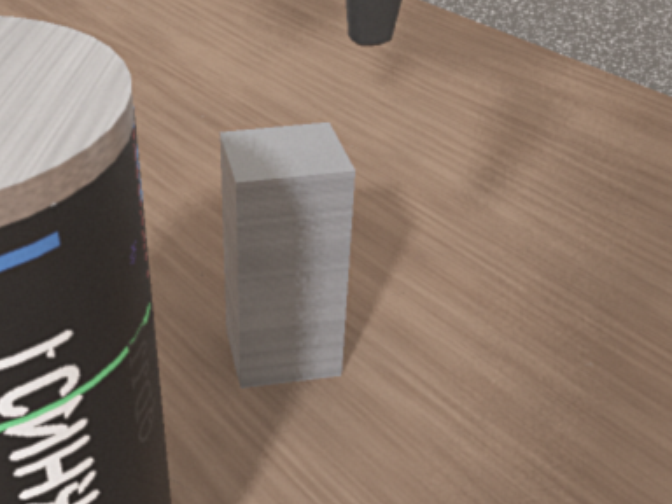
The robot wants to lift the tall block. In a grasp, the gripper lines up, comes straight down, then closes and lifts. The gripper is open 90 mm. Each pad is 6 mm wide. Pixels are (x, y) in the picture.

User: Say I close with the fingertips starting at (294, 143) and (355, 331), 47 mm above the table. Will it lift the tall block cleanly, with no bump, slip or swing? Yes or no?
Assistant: Yes
